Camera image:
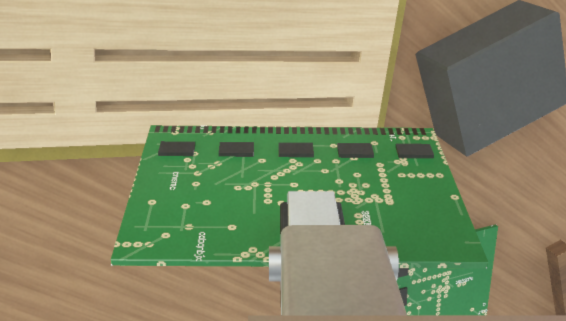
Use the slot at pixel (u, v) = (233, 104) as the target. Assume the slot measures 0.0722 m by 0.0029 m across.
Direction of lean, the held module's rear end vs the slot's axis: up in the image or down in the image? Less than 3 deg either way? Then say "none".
Down

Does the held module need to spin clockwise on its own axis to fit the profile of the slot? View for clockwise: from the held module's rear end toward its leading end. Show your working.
Across its leading end, its midline runs from [156, 127] to [426, 130]
Matched to the slot, that would run from [156, 115] to [423, 142]
So it's rolled about 6° counterclockwise
=> Yes

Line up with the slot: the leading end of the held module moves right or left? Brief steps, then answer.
Leading end at [292, 128], slot at [233, 104]
Gap along the axis ≈ 19.5 mm
Pushed straight in, it lands at [267, 103]
Its miss has a component of 34.6 px right
Scale that way ≈ 3.52 px/mm
Offset = 34.6 / 3.52 = 9.8 mm
=> Left

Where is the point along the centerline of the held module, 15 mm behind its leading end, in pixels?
[293, 159]

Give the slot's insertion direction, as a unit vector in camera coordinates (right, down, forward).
[-0.32, -0.46, 0.83]
